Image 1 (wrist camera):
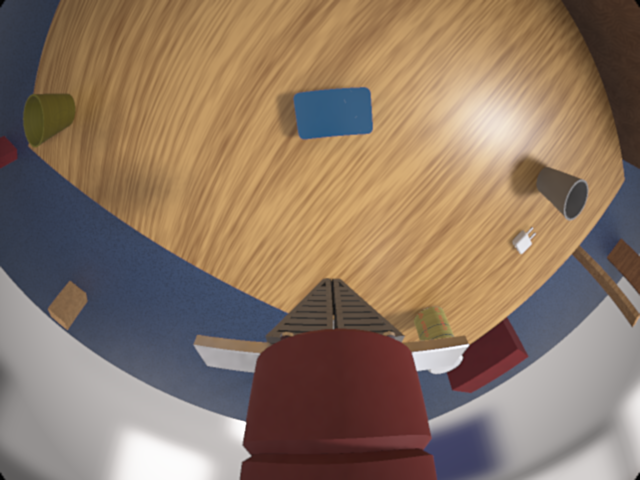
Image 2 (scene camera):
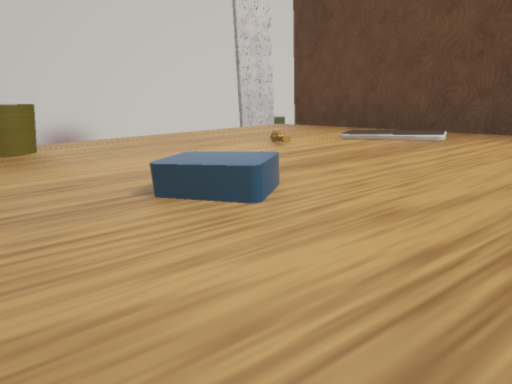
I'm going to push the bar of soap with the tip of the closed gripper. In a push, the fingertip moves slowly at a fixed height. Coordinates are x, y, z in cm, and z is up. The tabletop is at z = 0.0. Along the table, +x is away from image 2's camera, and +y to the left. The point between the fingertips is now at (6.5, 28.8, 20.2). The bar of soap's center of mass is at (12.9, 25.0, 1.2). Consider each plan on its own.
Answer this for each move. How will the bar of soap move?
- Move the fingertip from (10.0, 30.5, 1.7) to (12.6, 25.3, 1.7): It slides, and turns clockwise by about 5° (seen from above).
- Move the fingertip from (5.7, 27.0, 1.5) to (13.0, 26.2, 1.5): It slides, and turns clockwise by about 15° (seen from above).
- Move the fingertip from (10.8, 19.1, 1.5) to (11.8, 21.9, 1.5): It slides along with almost no turn.
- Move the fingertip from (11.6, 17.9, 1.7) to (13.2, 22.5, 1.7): It slides, and turns counterclockwise by about 5° (seen from above).
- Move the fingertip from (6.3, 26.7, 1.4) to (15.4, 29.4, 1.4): It slides, and turns clockwise by about 35° (seen from above).
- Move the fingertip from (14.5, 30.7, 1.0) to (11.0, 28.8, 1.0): It slides, and turns counterclockwise by about 25° (seen from above).
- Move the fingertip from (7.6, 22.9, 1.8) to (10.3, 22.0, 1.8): It slides, and turns counterclockwise by about 15° (seen from above).
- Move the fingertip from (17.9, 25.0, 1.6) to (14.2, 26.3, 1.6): It slides, and turns counterclockwise by about 15° (seen from above).
